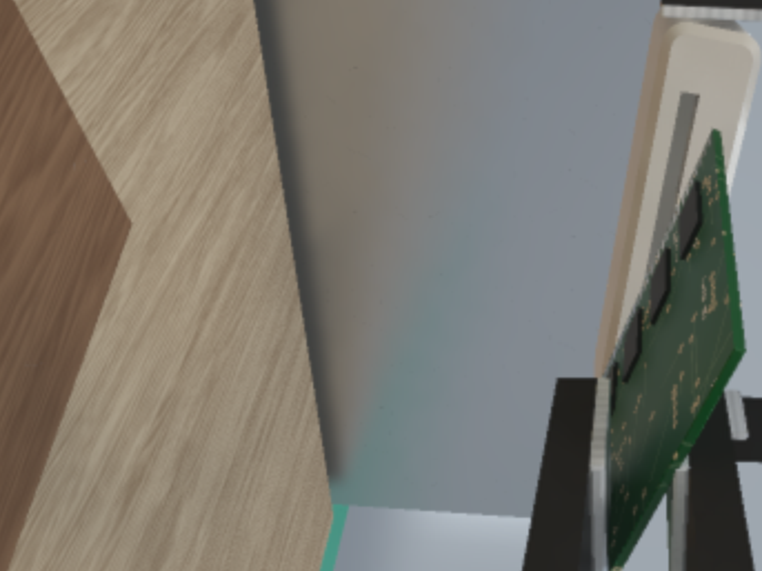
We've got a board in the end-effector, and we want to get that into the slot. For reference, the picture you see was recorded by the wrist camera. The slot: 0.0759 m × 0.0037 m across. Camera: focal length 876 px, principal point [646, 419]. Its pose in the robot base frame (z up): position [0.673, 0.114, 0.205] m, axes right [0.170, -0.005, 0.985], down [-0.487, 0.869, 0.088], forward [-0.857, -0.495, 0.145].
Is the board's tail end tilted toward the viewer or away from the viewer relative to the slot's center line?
away
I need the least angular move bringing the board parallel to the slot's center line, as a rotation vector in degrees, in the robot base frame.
[1, -1, -10]
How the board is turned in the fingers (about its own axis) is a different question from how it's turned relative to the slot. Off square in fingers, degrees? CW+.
+20°
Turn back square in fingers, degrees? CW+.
-20°
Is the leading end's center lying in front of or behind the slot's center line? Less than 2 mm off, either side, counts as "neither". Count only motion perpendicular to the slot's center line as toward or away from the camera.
neither
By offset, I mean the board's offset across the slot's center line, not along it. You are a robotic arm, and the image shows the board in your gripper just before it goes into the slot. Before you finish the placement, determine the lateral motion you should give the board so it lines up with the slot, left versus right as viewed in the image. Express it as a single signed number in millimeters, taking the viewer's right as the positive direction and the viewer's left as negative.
+2.5 mm
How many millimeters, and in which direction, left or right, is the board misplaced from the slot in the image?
2.5 mm, left
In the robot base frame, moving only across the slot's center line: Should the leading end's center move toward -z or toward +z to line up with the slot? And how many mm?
+z, 2.5 mm
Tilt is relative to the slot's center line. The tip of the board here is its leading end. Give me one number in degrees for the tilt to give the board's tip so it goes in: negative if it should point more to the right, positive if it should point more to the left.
+4°
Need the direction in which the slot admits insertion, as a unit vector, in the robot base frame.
[-0.49, -0.87, 0.04]
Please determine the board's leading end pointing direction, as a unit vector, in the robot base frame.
[-0.34, -0.94, 0.07]
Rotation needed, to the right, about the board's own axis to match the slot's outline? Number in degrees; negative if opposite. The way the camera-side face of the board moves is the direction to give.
-10
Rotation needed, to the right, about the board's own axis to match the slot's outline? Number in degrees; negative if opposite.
-10
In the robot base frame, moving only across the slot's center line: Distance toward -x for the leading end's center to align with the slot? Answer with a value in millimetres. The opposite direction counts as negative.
-0.3
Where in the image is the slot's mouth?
[653, 276]
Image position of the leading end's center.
[643, 293]
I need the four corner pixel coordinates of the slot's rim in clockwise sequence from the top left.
[681, 91], [699, 94], [630, 427], [615, 424]
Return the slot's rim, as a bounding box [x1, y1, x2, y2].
[615, 91, 699, 427]
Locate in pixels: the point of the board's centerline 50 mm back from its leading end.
[636, 460]
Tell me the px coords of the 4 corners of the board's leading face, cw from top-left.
[709, 135], [717, 138], [591, 417], [584, 415]
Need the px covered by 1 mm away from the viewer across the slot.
4.4
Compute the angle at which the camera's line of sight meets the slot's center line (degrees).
22 deg
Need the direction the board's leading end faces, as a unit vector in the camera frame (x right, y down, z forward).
[0.02, -0.65, 0.76]
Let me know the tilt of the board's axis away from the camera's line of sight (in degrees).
32 deg
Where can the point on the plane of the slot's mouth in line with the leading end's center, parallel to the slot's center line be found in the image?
[641, 275]
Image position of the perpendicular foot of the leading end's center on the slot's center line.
[655, 293]
